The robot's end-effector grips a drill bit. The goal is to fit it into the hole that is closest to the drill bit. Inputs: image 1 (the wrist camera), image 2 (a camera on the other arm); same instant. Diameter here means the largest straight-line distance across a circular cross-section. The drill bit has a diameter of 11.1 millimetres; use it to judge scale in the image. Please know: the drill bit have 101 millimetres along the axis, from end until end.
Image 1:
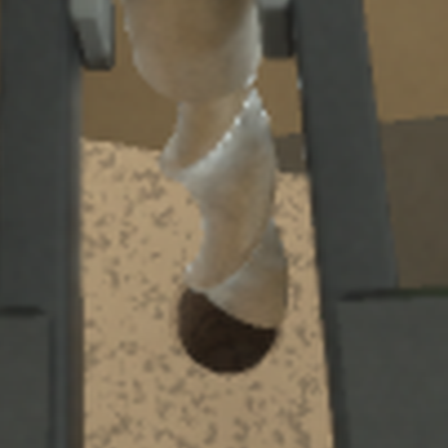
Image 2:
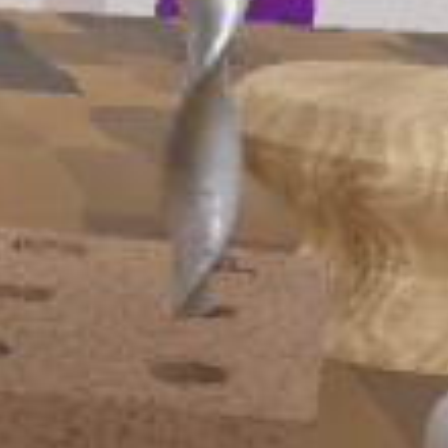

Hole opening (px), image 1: (226, 317)
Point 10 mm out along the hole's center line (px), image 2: (193, 297)
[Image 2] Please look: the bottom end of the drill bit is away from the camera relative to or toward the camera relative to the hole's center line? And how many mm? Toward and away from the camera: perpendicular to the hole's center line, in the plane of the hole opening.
Toward, 2 mm
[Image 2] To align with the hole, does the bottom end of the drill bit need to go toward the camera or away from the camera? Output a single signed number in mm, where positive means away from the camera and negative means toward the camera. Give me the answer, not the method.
2
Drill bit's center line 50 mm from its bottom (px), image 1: (203, 76)
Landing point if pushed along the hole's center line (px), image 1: (244, 322)
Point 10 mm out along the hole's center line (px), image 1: (220, 283)
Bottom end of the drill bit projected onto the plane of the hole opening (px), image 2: (186, 374)
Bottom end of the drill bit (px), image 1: (239, 292)
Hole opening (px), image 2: (189, 369)
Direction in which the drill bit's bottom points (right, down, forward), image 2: [-0.08, 0.92, 0.38]
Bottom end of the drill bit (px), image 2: (190, 309)
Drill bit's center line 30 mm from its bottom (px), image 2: (206, 78)
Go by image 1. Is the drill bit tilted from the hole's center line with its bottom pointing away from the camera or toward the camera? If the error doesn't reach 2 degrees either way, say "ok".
ok
